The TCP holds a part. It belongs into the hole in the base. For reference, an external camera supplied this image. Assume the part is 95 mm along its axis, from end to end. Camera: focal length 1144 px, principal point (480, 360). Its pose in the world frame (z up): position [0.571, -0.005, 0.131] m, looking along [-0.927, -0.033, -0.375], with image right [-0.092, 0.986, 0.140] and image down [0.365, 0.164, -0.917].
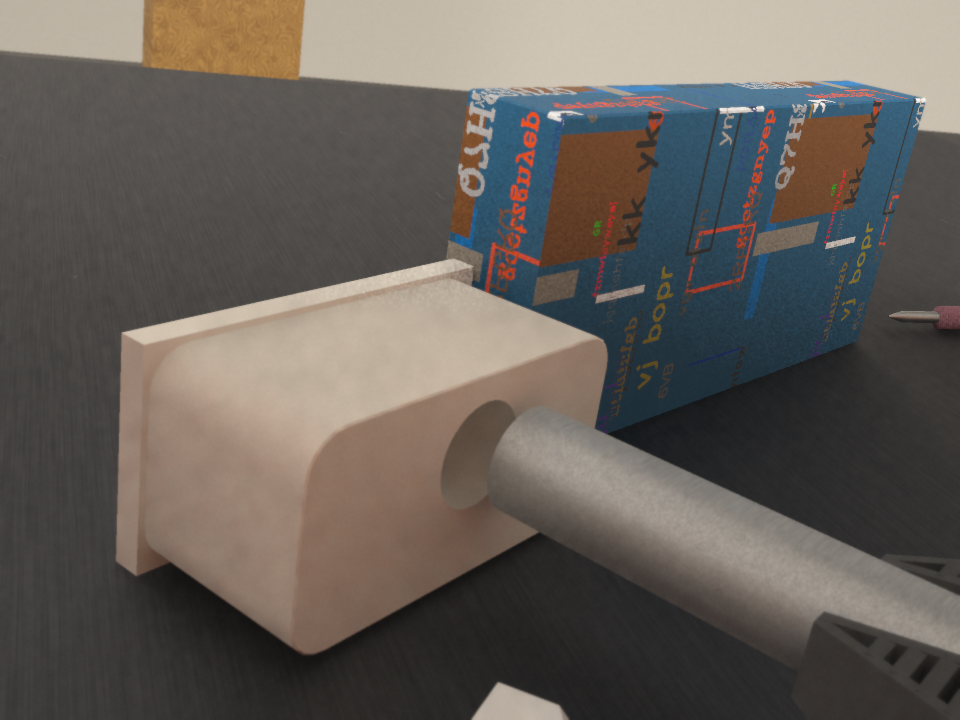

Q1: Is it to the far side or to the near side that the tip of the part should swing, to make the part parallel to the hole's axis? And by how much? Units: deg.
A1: Near side, 1.3°

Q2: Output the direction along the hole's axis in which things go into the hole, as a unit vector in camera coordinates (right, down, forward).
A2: [-0.77, -0.34, 0.55]

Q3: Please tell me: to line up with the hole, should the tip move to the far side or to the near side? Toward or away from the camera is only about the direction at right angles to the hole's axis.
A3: Near side

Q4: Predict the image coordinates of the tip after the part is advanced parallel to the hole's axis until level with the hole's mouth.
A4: (503, 449)

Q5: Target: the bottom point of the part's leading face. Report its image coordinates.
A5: (498, 509)

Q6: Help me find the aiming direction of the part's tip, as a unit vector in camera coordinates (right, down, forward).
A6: [-0.75, -0.34, 0.56]

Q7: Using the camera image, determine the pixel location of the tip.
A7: (524, 458)

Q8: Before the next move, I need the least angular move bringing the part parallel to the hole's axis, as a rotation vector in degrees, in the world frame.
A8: [0, 0, 1]

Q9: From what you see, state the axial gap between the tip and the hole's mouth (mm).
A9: 5.2 mm

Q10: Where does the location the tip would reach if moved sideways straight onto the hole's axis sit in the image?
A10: (500, 465)

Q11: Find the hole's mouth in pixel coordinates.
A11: (479, 455)

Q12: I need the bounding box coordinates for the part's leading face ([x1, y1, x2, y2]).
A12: [487, 406, 558, 511]

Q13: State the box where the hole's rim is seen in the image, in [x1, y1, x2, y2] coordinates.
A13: [440, 400, 516, 509]

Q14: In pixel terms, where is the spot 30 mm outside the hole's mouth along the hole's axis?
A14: (606, 518)

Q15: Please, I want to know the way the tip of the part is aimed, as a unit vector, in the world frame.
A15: [-0.58, -0.82, -0.01]

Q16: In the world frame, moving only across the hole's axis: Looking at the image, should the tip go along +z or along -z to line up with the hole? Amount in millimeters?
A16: +z, 1.1 mm

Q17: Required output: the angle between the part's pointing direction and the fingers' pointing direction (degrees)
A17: 1.4°

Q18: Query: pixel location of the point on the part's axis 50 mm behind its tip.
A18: (746, 569)
